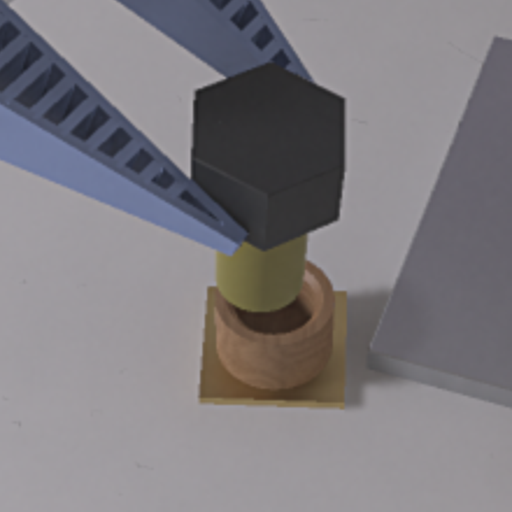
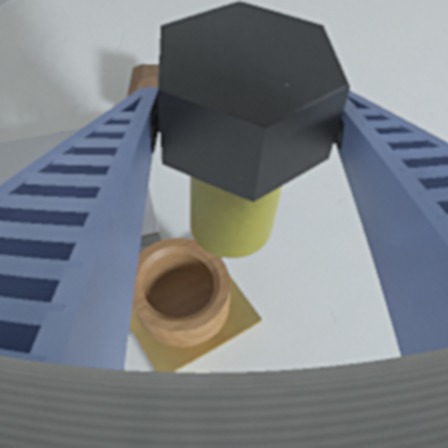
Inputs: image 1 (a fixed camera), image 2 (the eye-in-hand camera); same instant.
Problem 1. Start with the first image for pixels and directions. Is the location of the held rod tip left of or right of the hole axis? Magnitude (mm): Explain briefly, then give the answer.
Tip at (259, 278), hole at (274, 297)
Gap along the axis ≈ 29.9 mm
Pushed straight in, it lands at (259, 346)
Its miss has a component of 15.2 px left
Scale that way ≈ 3.44 px/mm
Offset = 15.2 / 3.44 = 4.4 mm
Answer: left, 4.4 mm
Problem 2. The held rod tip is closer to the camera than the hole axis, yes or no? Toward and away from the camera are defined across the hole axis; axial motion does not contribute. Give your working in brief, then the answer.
The first image: tip at (259, 278), hole at (274, 297)
The second image: tip at (231, 225), hole at (177, 282)
Let g be the gap along the axis, d the offset away from the first image's camera, and s the offset to the right in the first image
s ≈ -4.4 mm
In the first image it looks 5.3 mm out along the axis: 0.64 g + 0.77 d + 0.01 s = 5.3
In the second image it looks 18.5 mm across the axis (right is positive): -0.93 d - 0.38 s = 18.5
Solving: g = 30.1 mm, d = -18.1 mm
Answer: yes
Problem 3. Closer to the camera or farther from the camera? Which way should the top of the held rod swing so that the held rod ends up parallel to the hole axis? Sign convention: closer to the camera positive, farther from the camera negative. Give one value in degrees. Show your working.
If it were straight, the held rod would be seen about 41° from end-on
It's seen about 36° from end-on
Its top leans 41 - 36 = 5° closer to the camera, so its tip points farther from the camera
Answer: -5
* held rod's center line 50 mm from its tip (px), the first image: (267, 160)
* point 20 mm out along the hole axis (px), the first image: (275, 252)
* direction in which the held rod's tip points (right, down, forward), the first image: [-0.07, 0.50, 0.86]
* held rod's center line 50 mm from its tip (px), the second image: (245, 98)
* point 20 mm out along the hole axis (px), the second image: (173, 258)
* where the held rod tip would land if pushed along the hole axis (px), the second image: (229, 265)
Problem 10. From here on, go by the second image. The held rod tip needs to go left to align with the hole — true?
yes
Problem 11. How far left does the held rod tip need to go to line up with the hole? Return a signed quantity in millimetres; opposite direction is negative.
17.9
